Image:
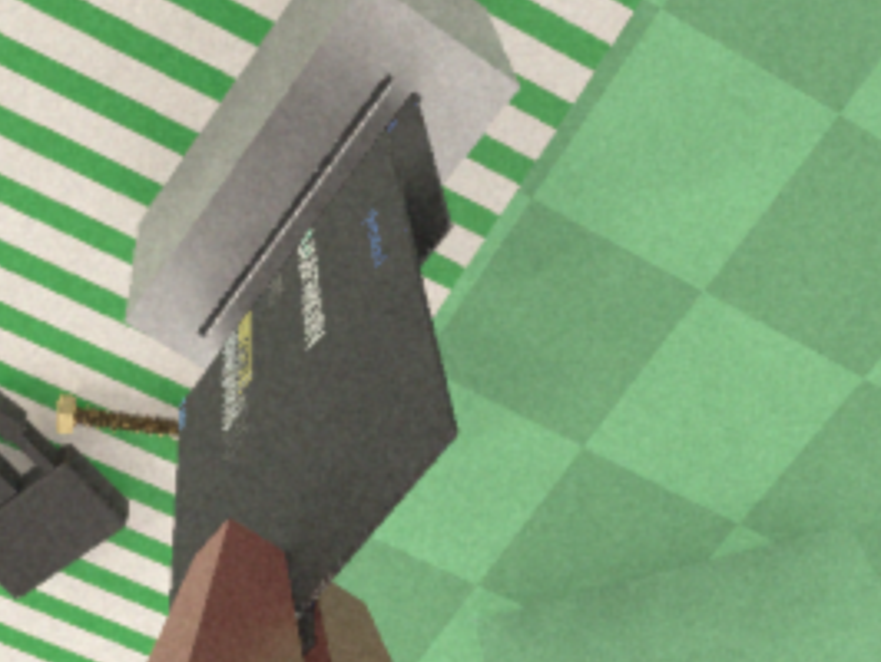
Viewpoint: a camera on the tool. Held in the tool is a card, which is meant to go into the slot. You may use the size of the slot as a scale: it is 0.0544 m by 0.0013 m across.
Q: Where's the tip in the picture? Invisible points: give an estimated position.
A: (279, 275)

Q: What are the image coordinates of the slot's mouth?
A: (291, 212)

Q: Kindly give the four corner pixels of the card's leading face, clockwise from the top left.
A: (378, 137), (383, 140), (189, 400), (184, 397)

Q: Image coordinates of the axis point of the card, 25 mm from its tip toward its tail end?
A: (283, 351)

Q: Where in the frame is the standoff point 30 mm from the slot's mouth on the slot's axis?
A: (296, 290)

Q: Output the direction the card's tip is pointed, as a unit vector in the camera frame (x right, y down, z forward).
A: [0.00, -0.56, 0.83]

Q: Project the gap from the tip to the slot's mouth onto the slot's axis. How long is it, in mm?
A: 27.3 mm

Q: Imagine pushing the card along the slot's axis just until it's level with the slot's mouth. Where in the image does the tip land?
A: (276, 205)

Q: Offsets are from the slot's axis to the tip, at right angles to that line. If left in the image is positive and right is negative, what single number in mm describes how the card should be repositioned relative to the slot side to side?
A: -2.5 mm

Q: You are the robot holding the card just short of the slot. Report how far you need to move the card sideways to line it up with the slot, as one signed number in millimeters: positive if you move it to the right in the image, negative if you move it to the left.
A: +2.5 mm

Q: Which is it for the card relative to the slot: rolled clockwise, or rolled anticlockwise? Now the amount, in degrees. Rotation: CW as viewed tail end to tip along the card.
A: 0°

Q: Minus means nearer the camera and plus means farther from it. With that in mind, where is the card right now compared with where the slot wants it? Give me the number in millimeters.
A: -1.3 mm

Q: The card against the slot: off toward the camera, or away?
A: toward the camera

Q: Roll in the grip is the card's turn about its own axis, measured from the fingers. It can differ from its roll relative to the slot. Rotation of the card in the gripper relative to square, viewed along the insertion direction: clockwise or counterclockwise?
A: Counterclockwise

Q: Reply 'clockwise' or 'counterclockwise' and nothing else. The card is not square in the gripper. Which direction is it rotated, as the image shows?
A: counterclockwise

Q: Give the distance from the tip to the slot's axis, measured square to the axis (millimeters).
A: 2.8 mm
